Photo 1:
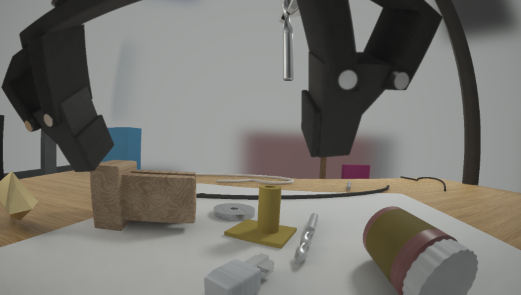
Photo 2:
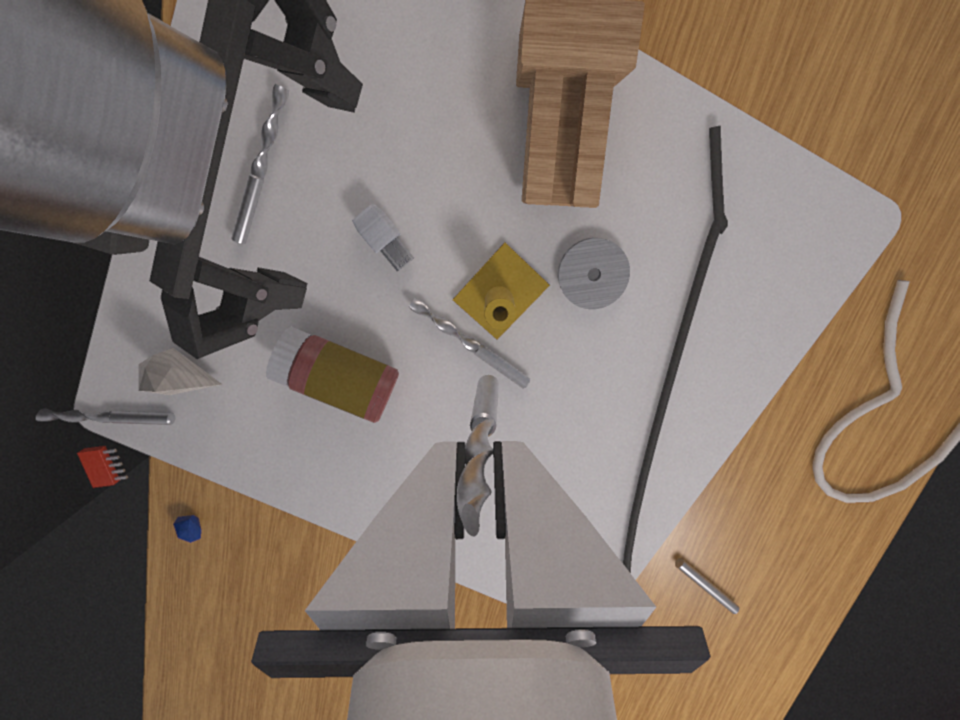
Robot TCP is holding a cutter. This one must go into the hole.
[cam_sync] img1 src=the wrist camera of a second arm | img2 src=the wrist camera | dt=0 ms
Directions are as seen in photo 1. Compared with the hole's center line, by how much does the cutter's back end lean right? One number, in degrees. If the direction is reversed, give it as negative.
-1
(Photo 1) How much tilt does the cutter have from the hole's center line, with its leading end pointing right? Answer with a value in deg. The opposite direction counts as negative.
+1
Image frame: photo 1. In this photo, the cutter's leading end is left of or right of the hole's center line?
right
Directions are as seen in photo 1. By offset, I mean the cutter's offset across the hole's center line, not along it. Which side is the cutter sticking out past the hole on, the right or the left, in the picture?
right
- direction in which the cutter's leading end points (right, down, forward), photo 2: [0.06, -0.28, 0.96]
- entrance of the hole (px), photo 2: (500, 313)
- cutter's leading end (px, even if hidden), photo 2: (488, 384)
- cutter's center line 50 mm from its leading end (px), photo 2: (480, 442)
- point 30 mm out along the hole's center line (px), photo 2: (501, 328)
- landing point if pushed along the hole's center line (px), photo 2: (488, 329)
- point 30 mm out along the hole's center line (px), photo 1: (272, 146)
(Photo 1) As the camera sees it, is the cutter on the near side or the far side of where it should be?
the near side
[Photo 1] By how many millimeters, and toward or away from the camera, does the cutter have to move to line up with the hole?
2 mm away from the camera.
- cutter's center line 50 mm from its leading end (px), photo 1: (287, 21)
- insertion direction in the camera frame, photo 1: [-0.04, 1.00, 0.01]
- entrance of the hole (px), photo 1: (270, 186)
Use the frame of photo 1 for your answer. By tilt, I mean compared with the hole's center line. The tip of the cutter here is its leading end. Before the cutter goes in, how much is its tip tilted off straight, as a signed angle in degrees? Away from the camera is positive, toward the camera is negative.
+3°
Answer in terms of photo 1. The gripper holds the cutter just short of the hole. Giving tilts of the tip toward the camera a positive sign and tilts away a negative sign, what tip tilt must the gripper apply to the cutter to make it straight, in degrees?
+3°
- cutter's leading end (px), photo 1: (288, 80)
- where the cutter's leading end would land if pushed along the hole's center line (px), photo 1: (283, 188)
